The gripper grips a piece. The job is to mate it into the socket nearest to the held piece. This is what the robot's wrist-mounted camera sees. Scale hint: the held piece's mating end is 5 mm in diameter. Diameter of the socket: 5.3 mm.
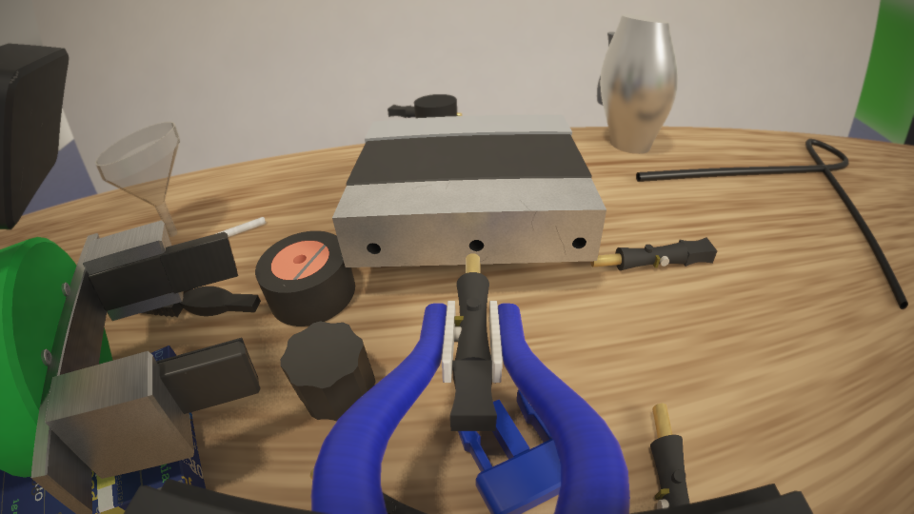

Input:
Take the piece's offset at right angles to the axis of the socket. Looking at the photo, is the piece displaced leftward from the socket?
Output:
Yes
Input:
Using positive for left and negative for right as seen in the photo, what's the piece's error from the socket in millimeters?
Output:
+1.4 mm
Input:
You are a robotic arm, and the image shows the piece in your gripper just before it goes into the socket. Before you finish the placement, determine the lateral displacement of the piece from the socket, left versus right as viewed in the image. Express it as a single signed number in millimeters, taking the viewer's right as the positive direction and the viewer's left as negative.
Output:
-1.4 mm
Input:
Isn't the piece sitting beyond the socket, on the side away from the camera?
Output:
No
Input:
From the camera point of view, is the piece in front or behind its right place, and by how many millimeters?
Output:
In front, 2.5 mm
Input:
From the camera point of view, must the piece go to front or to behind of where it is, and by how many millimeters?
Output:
To behind, 2.5 mm
